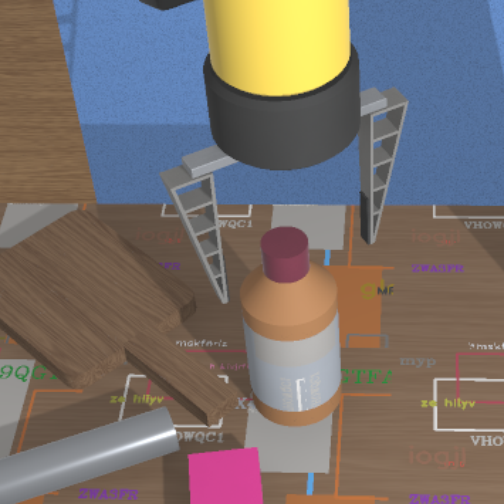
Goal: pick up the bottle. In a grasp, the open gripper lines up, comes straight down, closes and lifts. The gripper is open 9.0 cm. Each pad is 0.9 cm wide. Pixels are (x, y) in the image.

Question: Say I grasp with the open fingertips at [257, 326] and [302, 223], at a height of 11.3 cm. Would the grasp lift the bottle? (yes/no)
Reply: yes
